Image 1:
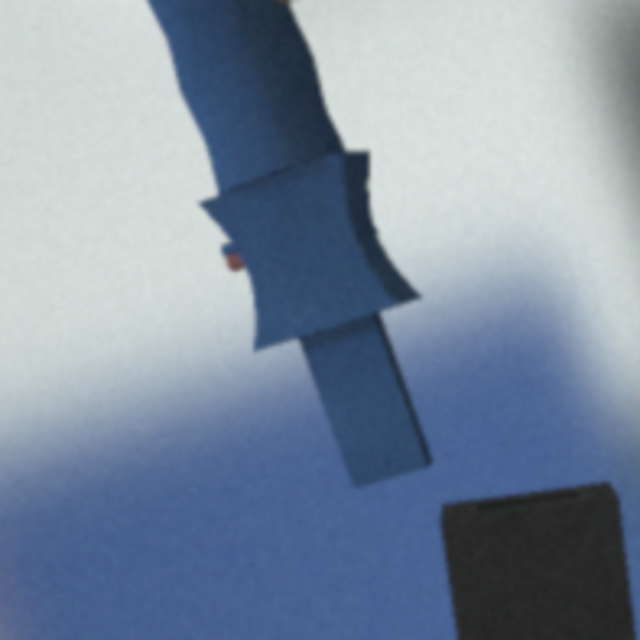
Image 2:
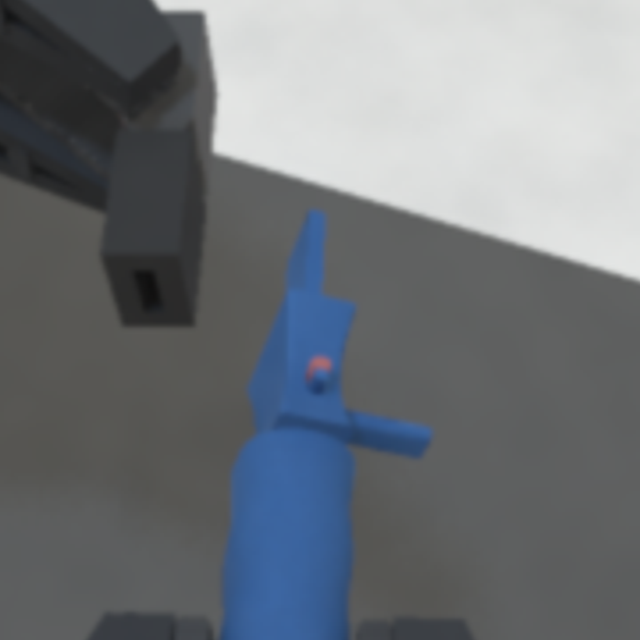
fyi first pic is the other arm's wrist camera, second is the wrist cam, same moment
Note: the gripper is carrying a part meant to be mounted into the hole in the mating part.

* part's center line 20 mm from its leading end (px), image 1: [296, 207]
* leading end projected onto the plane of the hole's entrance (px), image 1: [395, 486]

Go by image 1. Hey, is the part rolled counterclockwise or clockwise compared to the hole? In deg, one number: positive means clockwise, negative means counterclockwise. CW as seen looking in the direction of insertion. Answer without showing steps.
19
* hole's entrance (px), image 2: [149, 292]
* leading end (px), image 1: [394, 476]
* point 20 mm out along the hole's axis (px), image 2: [122, 517]
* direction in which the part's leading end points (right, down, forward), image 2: [0.02, -0.75, 0.66]
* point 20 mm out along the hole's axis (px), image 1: [485, 179]
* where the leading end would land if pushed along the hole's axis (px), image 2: [306, 229]
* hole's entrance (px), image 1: [528, 500]

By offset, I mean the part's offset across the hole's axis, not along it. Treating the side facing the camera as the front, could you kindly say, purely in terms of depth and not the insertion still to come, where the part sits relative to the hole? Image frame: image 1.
Behind it

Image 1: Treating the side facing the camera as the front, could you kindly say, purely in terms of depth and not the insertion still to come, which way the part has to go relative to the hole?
Toward the front
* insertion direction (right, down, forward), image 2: [0.03, -0.86, 0.50]
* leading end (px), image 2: [306, 237]
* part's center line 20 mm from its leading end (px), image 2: [294, 445]

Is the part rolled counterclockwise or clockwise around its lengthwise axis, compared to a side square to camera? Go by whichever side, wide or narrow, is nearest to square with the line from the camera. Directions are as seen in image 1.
clockwise

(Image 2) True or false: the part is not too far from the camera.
True

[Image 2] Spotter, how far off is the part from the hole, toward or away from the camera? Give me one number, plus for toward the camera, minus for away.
+11.0 mm
